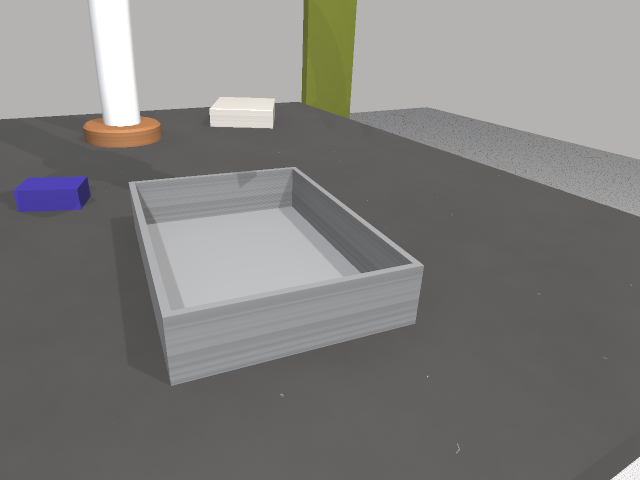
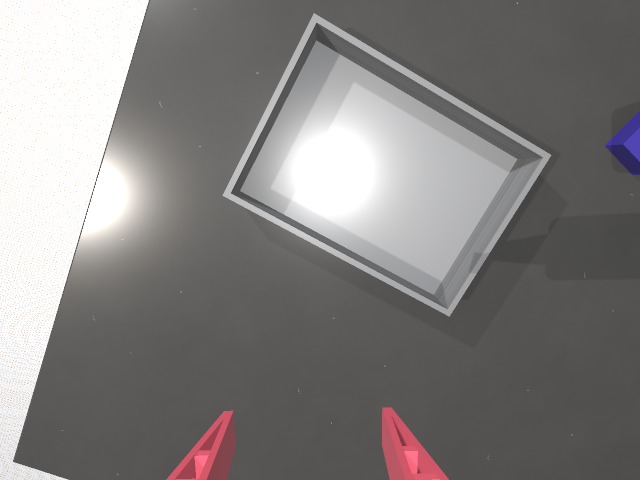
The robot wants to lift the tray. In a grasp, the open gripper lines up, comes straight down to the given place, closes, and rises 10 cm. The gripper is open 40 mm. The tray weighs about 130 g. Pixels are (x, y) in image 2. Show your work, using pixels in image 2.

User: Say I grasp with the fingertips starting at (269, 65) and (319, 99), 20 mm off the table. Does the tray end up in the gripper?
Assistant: Way in: clear.
The fingers overlap it by 16 mm from their tips.
Width at the pads: 4 mm
Once gripped, the pads press on it head-on.
Weight: about 130 g
Center of mass: (380, 175), 92 mm horizontally from the middle of where it's gripped
The pads can hold that.
Answer: Yes.
